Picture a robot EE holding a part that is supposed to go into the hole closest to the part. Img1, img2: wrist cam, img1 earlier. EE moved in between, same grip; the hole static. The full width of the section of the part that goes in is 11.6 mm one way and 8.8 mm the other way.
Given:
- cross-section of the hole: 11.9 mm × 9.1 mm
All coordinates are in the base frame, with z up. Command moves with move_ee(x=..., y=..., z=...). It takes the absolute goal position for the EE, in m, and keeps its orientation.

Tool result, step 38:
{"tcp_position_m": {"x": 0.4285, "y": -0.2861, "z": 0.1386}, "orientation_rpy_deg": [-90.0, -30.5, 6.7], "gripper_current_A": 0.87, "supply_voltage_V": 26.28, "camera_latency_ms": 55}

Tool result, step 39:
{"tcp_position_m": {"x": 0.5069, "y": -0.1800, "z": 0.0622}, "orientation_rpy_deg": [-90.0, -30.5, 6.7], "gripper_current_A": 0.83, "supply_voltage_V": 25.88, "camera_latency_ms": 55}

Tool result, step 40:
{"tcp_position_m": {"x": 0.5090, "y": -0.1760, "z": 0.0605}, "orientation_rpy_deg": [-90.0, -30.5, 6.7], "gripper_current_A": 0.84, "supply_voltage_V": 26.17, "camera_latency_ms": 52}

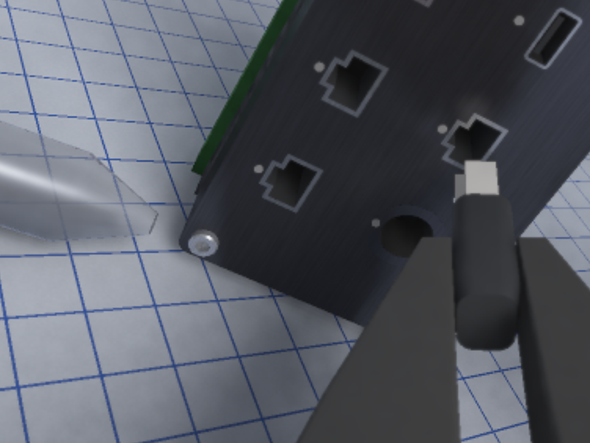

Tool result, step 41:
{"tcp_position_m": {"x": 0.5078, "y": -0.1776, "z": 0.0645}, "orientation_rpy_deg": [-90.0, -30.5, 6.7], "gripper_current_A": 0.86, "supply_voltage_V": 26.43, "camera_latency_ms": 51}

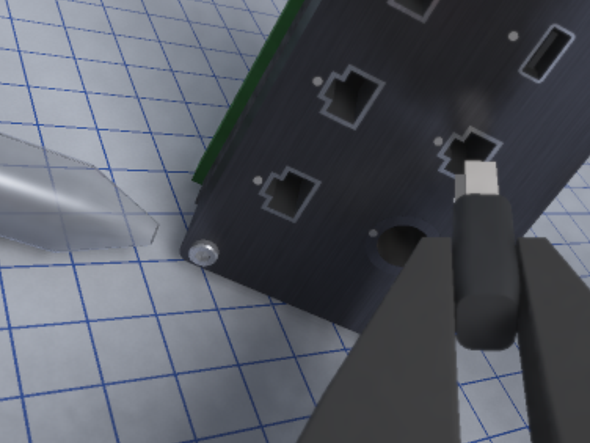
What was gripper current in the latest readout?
0.86 A
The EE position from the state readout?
{"x": 0.5078, "y": -0.1776, "z": 0.0645}
